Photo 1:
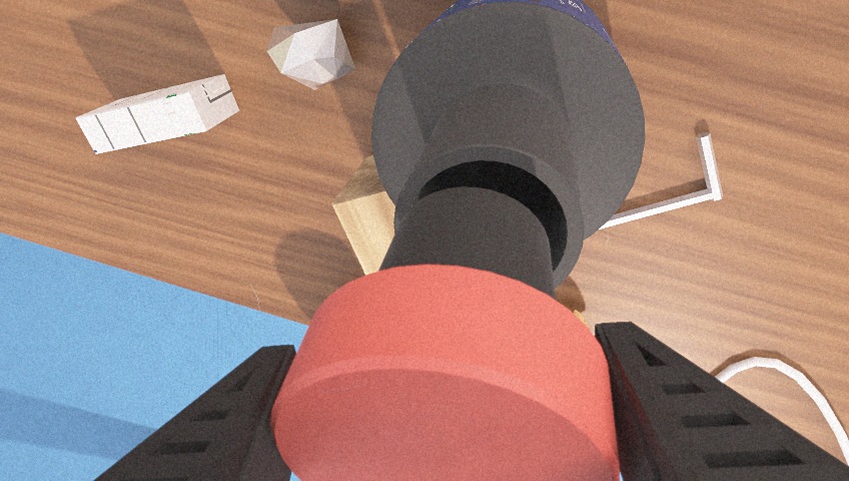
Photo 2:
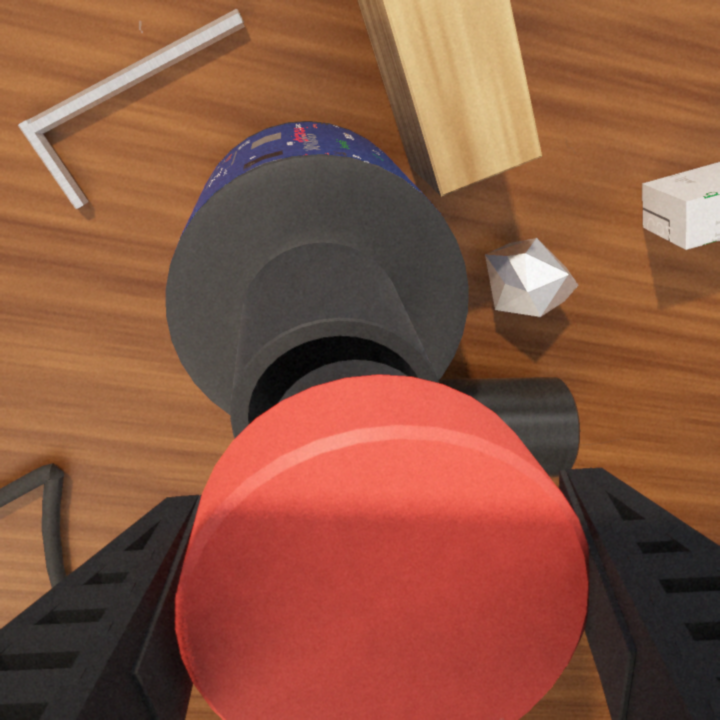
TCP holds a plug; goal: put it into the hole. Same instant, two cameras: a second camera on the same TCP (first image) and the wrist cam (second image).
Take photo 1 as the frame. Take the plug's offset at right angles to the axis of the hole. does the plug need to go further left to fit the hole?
no
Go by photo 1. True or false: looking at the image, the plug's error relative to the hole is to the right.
False
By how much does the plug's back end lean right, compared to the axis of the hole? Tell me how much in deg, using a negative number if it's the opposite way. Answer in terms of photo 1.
+2
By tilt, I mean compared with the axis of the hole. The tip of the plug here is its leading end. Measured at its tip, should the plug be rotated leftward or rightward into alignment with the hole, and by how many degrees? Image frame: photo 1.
Rightward, 2°
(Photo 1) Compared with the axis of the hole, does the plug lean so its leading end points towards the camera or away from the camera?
Towards
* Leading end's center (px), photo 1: (471, 251)
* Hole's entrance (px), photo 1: (485, 234)
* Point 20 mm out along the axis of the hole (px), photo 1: (475, 291)
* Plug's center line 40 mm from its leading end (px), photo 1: (441, 438)
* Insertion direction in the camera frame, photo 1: [0.19, -0.51, 0.84]
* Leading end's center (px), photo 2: (353, 441)
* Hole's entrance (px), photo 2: (337, 416)
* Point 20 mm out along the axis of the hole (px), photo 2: (349, 483)
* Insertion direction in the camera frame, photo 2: [-0.12, -0.47, 0.87]
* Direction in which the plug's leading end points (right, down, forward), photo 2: [-0.10, -0.33, 0.94]
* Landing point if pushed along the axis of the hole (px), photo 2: (349, 417)
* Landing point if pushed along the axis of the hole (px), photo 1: (475, 231)
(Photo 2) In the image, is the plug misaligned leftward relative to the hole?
No
